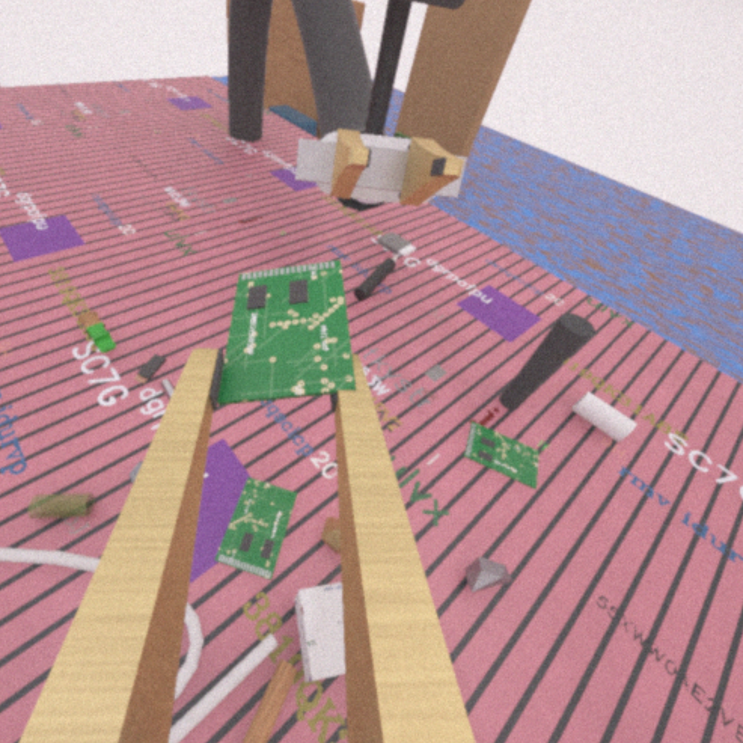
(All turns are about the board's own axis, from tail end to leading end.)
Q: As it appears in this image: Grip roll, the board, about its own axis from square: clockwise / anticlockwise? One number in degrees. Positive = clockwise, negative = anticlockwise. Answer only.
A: -12.5
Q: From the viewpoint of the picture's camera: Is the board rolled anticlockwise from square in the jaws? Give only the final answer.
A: yes
